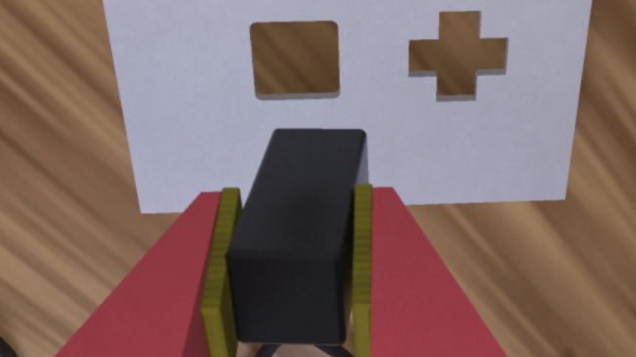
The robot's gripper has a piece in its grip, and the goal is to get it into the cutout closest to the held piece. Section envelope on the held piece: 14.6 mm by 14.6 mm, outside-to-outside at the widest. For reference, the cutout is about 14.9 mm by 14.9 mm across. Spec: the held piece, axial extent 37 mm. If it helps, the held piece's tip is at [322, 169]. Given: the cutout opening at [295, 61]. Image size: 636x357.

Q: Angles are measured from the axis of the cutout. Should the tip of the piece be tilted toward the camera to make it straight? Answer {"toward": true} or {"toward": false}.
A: {"toward": true}

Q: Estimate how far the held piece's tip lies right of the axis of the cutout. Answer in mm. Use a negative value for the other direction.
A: +4

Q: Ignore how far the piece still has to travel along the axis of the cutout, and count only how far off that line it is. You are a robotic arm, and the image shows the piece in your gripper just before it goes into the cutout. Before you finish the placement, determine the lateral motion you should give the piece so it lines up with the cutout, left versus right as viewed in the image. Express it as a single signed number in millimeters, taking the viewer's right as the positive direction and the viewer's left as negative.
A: -4 mm

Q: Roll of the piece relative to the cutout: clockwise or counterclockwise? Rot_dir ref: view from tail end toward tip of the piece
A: counterclockwise

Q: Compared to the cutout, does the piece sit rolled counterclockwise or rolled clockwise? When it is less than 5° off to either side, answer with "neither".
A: neither

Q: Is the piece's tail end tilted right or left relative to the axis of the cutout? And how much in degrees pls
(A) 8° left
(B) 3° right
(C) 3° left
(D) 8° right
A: A

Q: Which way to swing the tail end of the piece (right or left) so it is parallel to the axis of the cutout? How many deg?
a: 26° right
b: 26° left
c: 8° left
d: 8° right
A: d

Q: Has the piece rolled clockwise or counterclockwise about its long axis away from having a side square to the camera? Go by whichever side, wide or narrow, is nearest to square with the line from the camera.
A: counterclockwise

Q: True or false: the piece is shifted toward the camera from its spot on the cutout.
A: False

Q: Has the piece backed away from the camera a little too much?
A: Yes
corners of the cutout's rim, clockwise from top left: [248, 22], [338, 20], [340, 98], [255, 100]
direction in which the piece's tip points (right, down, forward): [0.06, -0.55, 0.84]
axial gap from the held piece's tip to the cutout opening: 25 mm
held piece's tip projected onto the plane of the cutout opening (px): [320, 90]
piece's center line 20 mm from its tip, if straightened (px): [324, 246]
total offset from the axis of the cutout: 7 mm
